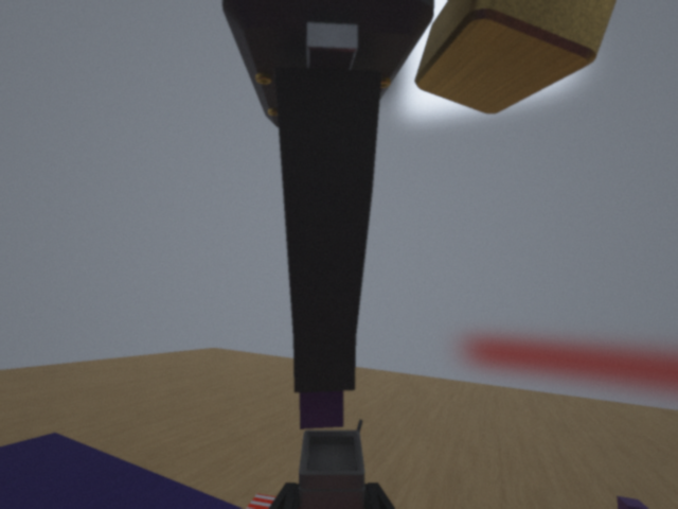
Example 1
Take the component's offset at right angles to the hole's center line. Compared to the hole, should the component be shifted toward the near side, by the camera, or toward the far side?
Toward the near side, 6.3 mm.
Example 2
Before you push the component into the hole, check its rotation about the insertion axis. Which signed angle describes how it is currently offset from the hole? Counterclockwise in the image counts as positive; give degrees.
+5°
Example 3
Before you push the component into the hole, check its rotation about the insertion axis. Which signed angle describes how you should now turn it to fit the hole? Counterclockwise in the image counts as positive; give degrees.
-5°
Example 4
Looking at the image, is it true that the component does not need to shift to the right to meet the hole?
No
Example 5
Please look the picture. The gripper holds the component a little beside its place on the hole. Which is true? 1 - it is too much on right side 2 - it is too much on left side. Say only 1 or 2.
2
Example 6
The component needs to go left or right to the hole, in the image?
Right
